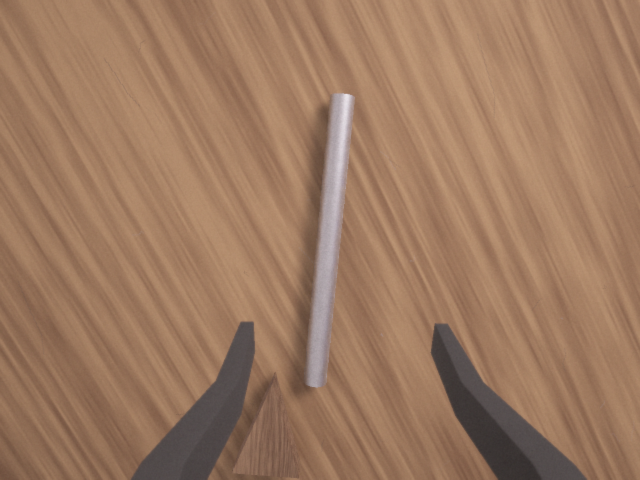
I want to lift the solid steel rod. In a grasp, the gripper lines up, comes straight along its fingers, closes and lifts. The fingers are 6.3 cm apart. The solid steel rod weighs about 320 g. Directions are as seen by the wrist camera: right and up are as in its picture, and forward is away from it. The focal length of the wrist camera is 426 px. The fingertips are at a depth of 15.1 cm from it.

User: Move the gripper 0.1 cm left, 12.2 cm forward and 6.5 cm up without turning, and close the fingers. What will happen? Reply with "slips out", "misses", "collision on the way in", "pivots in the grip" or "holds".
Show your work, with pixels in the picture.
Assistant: Open fingertips: [281, 191] and [380, 192]
Their height above the table: 2.1 cm
Way in: clear.
Between the pads: nothing. They close 0.4 cm short of it.
Answer: misses

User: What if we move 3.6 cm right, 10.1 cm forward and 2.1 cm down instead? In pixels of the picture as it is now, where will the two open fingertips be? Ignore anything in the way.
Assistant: [341, 332] and [447, 333]

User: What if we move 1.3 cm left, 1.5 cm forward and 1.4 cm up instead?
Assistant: [228, 292] and [390, 294]

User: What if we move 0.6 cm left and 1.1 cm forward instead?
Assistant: [242, 330] and [409, 331]

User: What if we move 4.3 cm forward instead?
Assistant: [269, 315] and [407, 316]
